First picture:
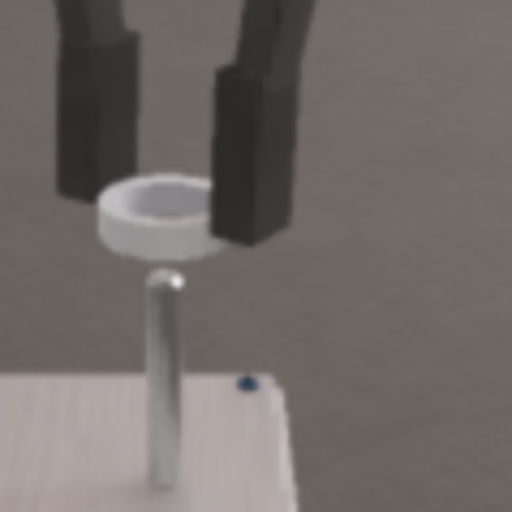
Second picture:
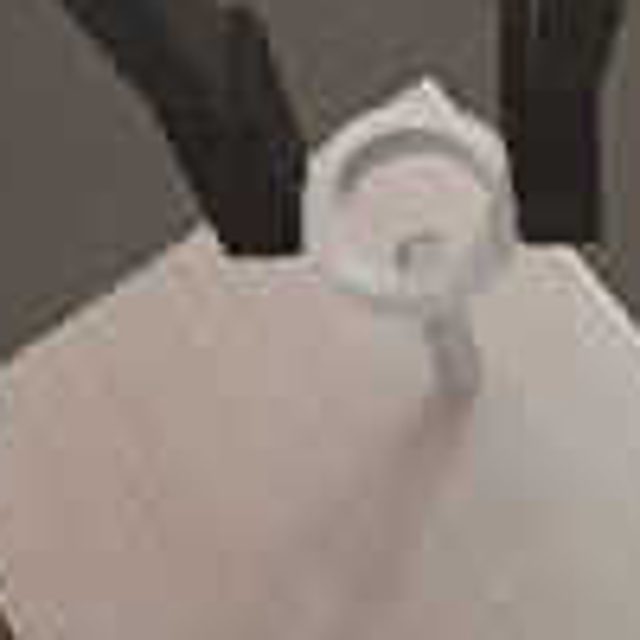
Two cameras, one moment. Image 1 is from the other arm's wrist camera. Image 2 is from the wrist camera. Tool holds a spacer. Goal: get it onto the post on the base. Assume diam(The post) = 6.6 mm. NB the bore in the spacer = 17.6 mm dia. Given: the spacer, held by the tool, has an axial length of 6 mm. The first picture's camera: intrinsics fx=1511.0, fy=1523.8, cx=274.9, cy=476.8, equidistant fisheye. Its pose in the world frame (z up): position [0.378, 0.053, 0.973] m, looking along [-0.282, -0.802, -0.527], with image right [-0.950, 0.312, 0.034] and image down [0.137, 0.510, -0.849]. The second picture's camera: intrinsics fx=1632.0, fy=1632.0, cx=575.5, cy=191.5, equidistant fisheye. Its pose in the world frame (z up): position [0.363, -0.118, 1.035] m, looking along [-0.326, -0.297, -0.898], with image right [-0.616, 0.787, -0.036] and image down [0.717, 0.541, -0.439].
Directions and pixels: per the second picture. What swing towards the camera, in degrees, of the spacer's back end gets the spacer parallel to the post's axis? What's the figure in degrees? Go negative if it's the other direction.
0
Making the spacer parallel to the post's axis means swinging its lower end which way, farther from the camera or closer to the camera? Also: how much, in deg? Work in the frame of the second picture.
0°
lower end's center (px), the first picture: (167, 234)
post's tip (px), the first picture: (164, 275)
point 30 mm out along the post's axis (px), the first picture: (164, 113)
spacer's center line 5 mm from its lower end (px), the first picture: (167, 207)
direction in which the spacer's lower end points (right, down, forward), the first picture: [-0.04, 0.85, 0.52]
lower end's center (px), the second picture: (416, 222)
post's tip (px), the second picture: (424, 256)
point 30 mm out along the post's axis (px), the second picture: (388, 135)
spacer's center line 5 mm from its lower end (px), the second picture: (411, 203)
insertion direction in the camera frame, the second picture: [0.04, 0.44, 0.90]
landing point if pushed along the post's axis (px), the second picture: (424, 250)
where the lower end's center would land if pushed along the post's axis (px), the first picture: (167, 273)
